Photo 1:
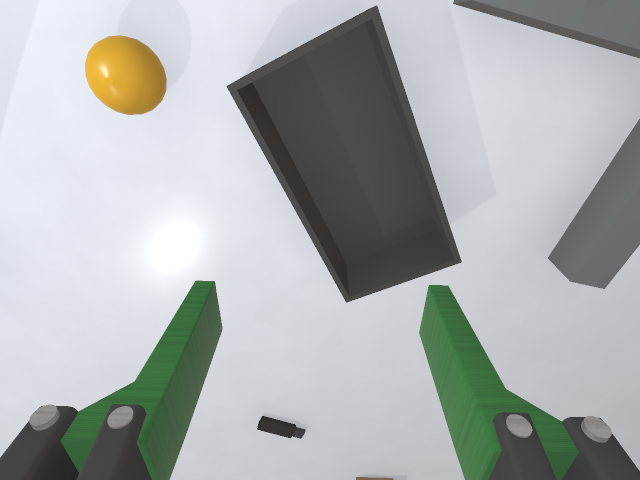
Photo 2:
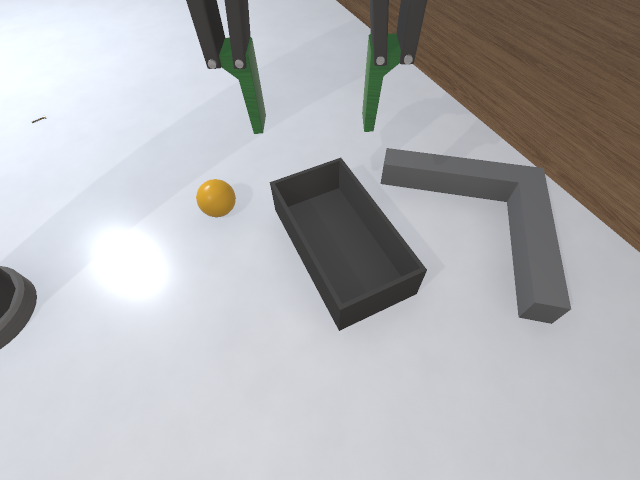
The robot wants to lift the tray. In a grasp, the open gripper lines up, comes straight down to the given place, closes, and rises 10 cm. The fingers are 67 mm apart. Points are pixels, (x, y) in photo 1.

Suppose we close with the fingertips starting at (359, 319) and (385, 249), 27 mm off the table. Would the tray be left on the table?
No.
